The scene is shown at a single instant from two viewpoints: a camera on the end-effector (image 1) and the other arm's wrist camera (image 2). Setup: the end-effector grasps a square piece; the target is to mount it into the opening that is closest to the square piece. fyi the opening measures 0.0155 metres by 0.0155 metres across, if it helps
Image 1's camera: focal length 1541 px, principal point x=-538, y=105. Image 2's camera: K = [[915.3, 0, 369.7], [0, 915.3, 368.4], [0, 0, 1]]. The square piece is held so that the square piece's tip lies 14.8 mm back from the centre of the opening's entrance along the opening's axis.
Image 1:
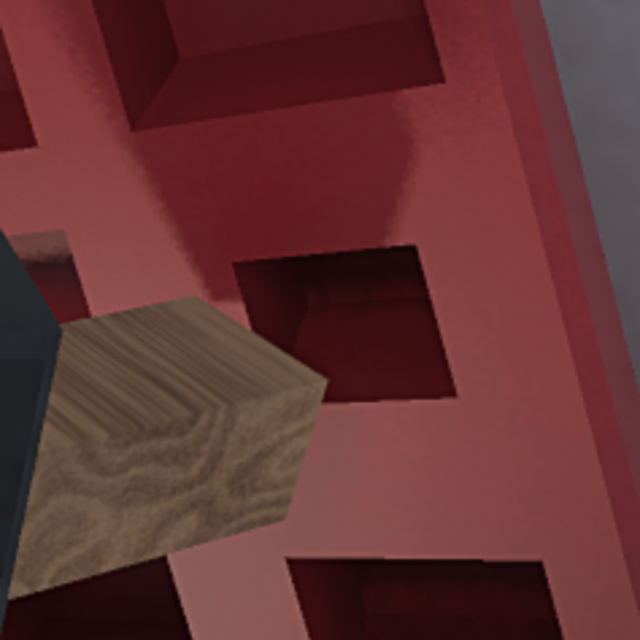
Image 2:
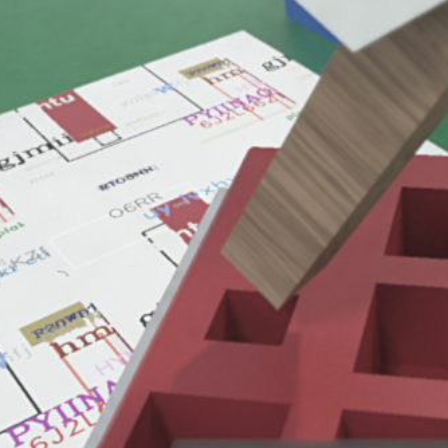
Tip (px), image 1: x=239, y=404
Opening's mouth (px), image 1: x=342, y=328
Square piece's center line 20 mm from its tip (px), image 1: x=60, y=449
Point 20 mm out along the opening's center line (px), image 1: x=310, y=435
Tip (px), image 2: x=274, y=259
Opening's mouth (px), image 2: x=252, y=316
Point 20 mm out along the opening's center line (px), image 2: x=237, y=232
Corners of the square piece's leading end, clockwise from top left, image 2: x=220, y=252, x=272, y=211, x=326, y=266, x=277, y=309
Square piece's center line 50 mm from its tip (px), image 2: x=390, y=89
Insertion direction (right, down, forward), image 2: [0.05, 0.72, 0.69]
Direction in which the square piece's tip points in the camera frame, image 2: [-0.41, 0.37, 0.84]
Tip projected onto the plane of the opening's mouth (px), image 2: x=283, y=320
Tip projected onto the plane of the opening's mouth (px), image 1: x=267, y=330
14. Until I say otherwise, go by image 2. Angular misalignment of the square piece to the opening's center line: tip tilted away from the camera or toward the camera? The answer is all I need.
Away
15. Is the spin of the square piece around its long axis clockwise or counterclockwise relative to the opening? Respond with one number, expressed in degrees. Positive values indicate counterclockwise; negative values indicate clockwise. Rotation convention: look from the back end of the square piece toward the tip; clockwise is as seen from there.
-25
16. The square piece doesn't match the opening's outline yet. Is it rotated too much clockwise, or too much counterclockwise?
It's rotated too much clockwise.
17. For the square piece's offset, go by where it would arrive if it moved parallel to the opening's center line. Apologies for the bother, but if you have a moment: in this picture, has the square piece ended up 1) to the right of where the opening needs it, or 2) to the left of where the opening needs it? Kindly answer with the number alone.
1
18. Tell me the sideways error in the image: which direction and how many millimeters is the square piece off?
Right, 5.9 mm
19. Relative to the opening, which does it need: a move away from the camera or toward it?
away
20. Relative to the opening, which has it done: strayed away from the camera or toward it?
toward
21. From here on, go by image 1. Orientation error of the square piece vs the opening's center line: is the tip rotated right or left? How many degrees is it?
Right, 34 degrees
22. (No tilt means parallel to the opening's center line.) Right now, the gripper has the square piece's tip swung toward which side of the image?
Right
